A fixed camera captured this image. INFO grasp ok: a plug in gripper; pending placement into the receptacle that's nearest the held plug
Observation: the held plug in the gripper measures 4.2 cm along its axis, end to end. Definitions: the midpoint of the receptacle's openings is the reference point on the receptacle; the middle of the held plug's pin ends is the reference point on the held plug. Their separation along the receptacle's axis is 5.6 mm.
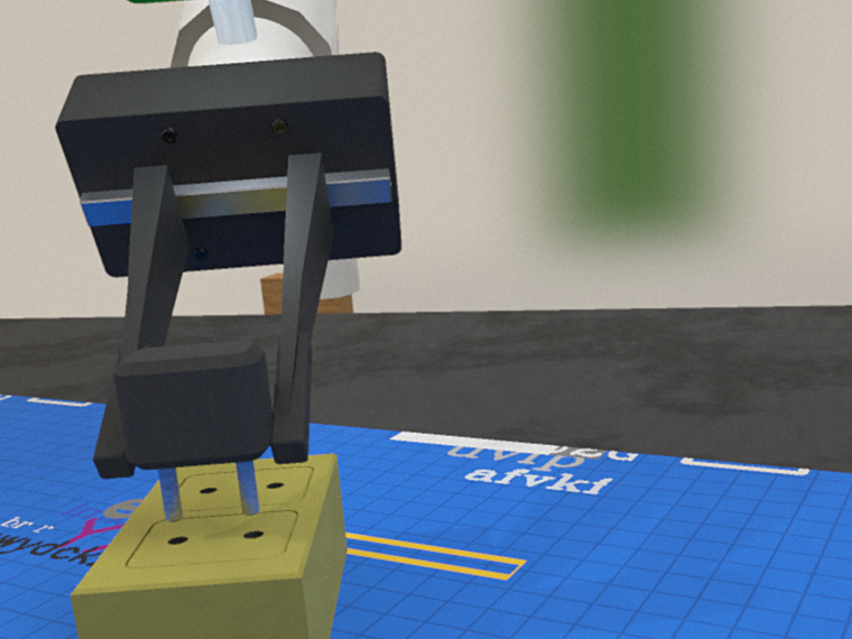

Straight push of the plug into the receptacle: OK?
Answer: Yes. It's lined up and straight, so push it straight in.

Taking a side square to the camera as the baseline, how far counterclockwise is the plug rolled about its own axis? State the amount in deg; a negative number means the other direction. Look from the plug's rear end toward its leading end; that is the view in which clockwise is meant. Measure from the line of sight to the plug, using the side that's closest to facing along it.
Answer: -13
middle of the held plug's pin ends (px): [213, 516]
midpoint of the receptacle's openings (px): [215, 537]
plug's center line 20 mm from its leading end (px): [202, 439]
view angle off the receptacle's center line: 69 degrees
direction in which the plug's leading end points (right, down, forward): [0.08, 0.96, 0.26]
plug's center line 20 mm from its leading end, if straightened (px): [201, 439]
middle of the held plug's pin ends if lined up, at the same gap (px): [212, 516]
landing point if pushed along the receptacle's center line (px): [216, 537]
